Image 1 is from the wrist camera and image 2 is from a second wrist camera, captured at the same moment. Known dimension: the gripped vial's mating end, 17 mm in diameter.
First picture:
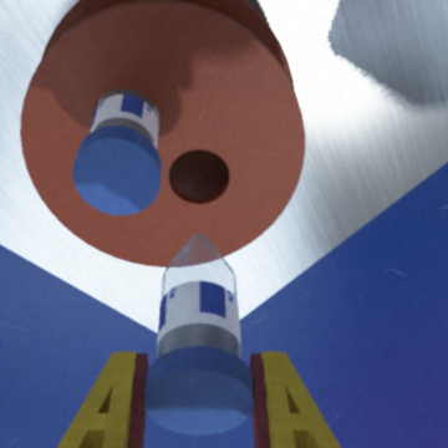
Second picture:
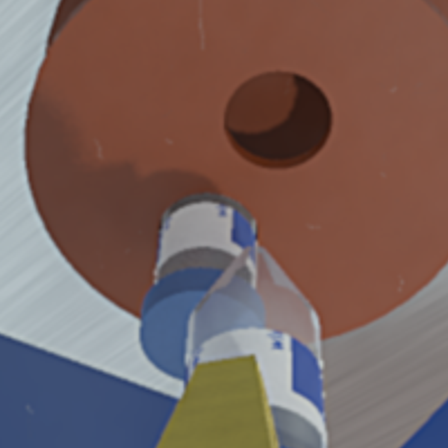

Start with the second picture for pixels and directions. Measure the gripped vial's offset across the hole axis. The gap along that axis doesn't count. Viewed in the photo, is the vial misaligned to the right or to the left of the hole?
Left

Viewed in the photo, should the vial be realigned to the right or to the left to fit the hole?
Right

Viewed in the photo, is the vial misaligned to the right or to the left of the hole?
Left

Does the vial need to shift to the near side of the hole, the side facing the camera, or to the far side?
near

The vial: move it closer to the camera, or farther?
Closer

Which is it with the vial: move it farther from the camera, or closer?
Move it closer to the camera, 1 mm.
